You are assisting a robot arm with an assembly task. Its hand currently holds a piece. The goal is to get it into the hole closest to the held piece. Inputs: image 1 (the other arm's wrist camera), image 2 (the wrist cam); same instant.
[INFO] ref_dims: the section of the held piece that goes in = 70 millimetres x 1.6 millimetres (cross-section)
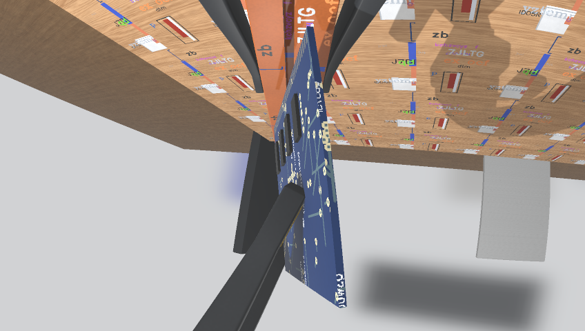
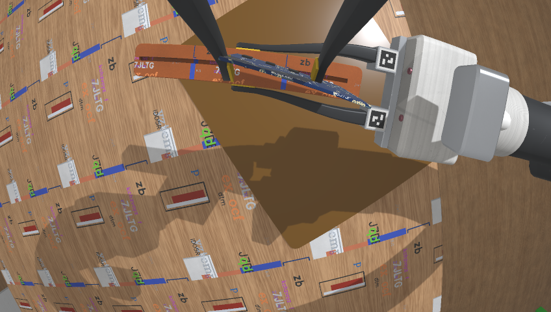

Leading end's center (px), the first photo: [287, 91]
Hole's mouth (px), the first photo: [289, 58]
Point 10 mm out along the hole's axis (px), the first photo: [289, 83]
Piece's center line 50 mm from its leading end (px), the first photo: [301, 241]
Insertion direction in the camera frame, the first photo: [0.00, -0.98, 0.19]
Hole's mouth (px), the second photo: [296, 72]
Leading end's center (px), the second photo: [289, 70]
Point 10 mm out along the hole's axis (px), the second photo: [297, 72]
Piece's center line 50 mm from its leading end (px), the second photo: [295, 78]
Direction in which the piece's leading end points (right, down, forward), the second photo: [-0.01, -0.37, 0.93]
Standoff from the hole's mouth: 10 mm
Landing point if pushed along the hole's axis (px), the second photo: [289, 70]
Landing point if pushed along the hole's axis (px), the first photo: [287, 65]
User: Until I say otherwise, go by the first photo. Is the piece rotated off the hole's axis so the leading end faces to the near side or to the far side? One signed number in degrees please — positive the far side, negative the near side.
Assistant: 2
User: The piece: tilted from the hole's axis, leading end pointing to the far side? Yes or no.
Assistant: Yes
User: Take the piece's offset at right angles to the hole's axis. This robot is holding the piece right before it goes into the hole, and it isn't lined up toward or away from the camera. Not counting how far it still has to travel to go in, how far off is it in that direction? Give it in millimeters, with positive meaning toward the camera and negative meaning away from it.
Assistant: -5 mm
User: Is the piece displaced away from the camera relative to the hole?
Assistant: Yes
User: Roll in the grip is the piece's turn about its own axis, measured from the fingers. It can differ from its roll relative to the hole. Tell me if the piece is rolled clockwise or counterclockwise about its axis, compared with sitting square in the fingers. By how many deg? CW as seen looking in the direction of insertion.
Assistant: Clockwise, 16 degrees
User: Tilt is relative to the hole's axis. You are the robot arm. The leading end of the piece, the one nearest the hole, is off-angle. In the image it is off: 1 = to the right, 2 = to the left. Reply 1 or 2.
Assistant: 2
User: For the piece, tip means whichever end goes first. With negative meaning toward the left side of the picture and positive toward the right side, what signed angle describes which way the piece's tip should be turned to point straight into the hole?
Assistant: +5°
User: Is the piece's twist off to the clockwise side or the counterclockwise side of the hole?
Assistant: clockwise
